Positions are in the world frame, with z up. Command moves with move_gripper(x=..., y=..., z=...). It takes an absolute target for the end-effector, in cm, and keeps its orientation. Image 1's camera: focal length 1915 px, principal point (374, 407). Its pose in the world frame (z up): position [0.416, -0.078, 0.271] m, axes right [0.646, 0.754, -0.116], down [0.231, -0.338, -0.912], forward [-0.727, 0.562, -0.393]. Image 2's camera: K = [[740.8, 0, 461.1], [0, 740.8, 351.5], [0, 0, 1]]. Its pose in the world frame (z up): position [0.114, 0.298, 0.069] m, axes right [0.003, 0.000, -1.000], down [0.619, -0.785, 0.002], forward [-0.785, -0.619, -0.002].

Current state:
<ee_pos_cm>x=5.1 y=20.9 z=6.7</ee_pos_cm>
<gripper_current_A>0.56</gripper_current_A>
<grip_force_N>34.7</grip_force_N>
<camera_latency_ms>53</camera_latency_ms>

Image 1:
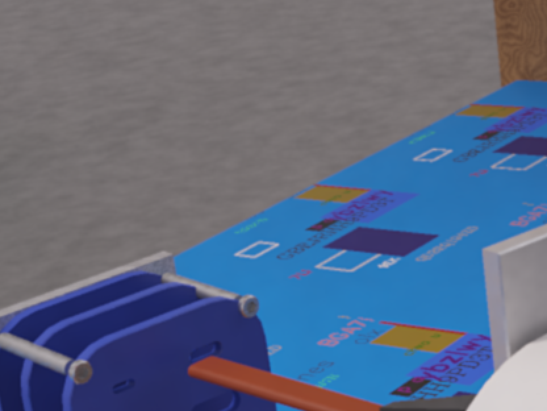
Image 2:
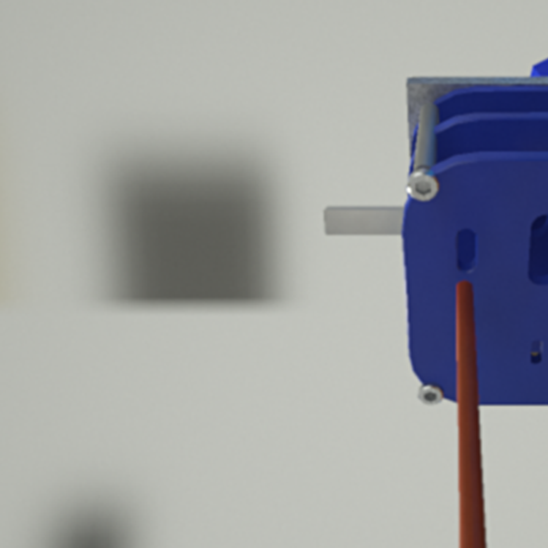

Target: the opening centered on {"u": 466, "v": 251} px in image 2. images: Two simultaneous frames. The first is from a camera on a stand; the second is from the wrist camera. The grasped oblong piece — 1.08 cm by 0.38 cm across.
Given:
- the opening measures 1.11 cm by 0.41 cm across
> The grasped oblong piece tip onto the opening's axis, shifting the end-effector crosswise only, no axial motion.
move_gripper(x=5.1, y=21.7, z=6.6)
